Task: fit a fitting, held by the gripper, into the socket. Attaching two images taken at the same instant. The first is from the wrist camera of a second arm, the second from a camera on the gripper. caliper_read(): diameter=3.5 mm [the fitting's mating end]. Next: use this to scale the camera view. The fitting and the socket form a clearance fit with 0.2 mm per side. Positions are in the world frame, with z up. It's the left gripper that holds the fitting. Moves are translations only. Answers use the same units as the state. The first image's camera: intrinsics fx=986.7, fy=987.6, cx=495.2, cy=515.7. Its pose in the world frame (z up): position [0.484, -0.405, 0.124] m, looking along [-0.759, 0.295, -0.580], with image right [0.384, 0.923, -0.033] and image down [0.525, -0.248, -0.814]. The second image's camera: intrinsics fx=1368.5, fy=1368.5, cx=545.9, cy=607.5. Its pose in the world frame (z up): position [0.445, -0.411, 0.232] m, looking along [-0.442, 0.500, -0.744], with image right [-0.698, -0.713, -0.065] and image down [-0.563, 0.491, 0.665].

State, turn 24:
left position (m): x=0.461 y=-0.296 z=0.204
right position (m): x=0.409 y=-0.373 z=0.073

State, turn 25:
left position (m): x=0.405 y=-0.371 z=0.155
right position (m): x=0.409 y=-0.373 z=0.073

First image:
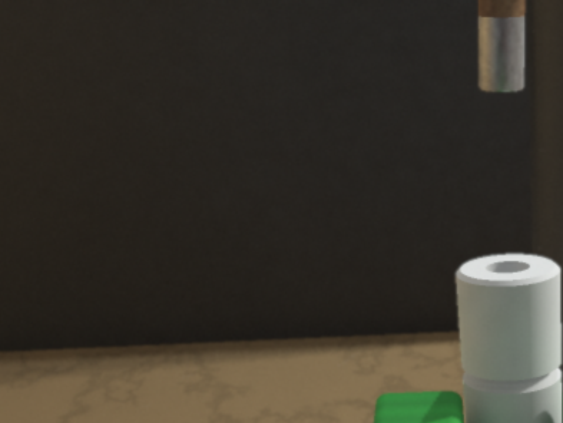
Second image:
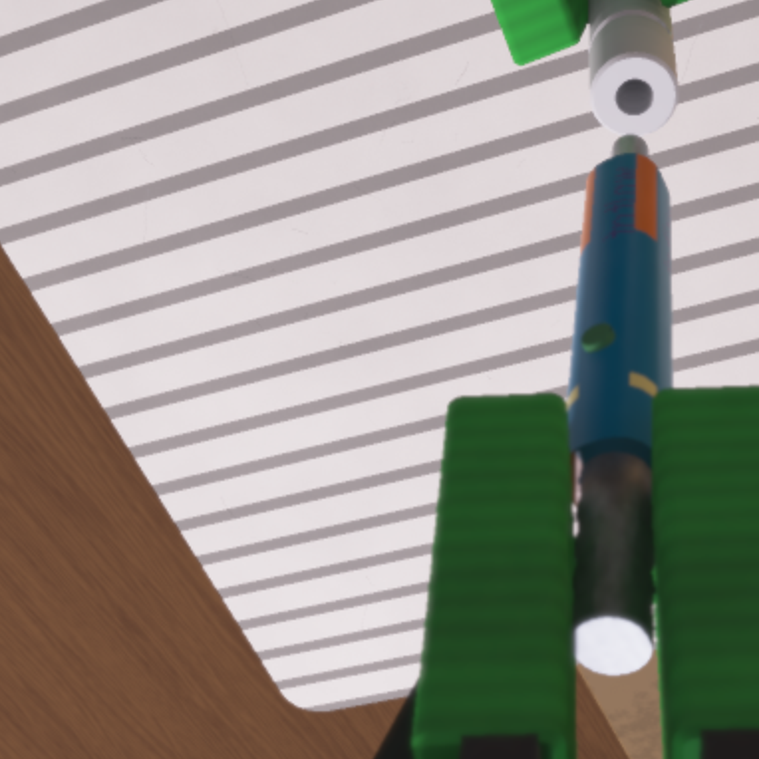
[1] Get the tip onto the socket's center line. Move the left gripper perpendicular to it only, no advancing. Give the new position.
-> x=0.403 y=-0.370 z=0.155
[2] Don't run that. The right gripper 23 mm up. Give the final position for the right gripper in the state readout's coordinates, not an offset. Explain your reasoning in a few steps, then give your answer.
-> Now at x=0.409 y=-0.373 z=0.073
Move by x=0.000 y=0.000 z=0.023
x: 0.409 + 0.000 = 0.409
y: -0.373 + 0.000 = -0.373
z: 0.073 + 0.023 = 0.096
So: x=0.409 y=-0.373 z=0.096
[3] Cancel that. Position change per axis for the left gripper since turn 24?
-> x=-0.056 y=-0.075 z=-0.049
